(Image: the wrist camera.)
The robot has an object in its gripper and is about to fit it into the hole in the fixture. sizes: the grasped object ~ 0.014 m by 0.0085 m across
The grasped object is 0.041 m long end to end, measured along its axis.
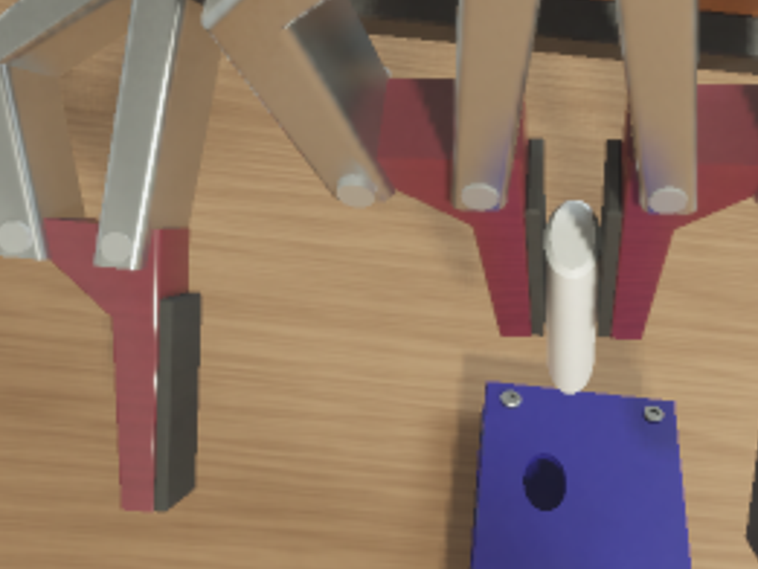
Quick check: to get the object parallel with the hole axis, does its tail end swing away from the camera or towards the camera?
Away

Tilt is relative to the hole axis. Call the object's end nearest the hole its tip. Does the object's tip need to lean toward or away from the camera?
It needs to lean toward the camera.

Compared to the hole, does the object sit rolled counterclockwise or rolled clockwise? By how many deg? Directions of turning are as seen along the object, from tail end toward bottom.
0°

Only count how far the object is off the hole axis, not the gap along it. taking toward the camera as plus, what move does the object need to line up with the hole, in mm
+6.2 mm

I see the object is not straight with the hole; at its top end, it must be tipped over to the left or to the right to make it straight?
It must be tipped to the right.

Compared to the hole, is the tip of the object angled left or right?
Right.
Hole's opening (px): (545, 481)
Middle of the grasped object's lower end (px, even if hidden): (570, 361)
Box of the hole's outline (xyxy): [523, 453, 566, 511]

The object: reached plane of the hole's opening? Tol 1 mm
No
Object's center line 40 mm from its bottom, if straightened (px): (613, 187)
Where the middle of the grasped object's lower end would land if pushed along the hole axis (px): (546, 456)
